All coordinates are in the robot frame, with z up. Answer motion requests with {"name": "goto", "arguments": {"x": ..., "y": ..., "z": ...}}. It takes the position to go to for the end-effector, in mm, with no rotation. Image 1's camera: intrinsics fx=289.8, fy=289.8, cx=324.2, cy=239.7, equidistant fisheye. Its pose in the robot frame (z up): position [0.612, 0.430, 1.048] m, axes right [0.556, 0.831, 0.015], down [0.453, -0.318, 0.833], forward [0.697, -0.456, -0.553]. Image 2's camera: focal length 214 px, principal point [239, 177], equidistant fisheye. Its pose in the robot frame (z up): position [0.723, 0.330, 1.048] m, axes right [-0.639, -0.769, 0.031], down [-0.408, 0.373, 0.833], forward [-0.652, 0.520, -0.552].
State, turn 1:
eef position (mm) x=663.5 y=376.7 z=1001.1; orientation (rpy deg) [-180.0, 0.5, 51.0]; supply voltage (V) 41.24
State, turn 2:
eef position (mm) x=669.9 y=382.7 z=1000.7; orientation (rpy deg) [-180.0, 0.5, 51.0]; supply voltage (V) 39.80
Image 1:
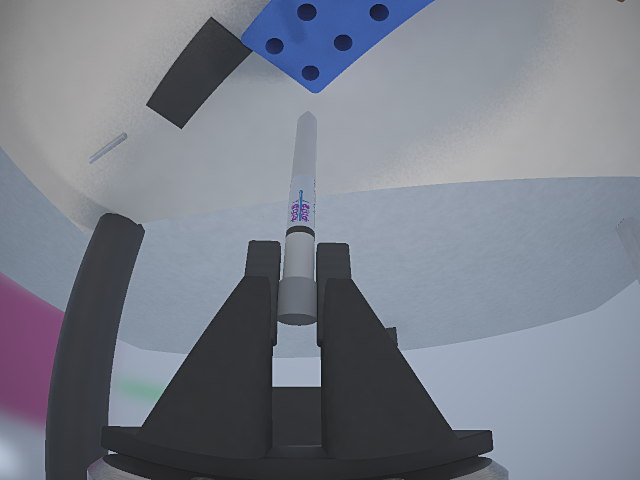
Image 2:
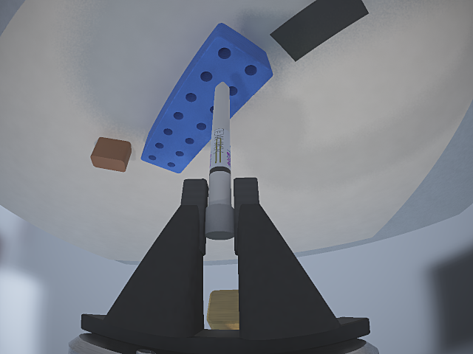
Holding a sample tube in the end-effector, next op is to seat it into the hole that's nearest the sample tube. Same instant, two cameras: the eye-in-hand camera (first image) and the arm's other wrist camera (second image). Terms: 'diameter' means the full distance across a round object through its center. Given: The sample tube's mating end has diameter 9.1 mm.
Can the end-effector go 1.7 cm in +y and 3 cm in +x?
{"name": "goto", "arguments": {"x": 699.9, "y": 399.7, "z": 1000.7}}
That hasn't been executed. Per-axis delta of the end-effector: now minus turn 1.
x=6.4 y=6.0 z=-0.4
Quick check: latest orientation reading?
[-180.0, 0.5, 51.0]
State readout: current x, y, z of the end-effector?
x=669.9 y=382.7 z=1000.7
